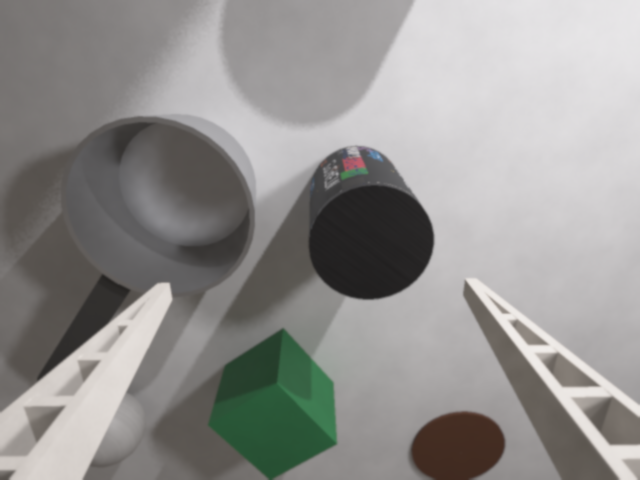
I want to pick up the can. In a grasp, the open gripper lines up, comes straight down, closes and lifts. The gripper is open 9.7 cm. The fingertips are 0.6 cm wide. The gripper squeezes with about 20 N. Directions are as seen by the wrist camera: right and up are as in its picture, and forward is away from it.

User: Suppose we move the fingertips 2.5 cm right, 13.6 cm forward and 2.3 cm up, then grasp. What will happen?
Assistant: It's held firmly, and lifts cleanly.

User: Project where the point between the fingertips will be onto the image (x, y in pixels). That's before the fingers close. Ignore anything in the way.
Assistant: (358, 229)

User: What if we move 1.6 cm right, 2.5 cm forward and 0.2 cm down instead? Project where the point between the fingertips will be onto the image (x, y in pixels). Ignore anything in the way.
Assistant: (359, 286)

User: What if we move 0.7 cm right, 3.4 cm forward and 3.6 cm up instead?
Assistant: (335, 192)

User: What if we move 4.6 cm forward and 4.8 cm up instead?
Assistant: (318, 168)

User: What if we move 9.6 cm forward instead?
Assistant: (318, 269)

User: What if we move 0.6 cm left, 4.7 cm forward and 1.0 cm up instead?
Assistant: (303, 253)

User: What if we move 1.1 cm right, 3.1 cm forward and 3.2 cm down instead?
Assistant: (346, 359)

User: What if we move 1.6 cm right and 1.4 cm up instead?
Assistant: (364, 246)
